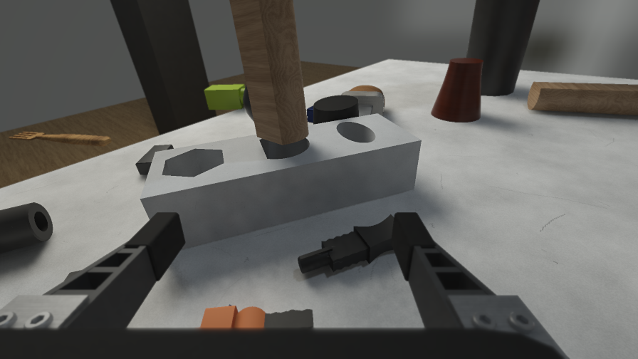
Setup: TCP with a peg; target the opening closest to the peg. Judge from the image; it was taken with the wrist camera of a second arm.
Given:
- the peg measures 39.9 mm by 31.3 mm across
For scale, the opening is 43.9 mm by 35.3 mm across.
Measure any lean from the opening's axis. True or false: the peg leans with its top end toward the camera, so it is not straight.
False

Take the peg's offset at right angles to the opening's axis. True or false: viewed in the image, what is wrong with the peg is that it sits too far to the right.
True

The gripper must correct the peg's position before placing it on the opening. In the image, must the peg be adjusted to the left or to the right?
To the left

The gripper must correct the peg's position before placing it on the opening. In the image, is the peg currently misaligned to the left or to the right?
To the right

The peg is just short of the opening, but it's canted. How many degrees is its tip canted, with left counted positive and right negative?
-2°

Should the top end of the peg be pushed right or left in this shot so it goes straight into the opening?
Right.

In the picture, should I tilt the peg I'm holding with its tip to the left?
Yes
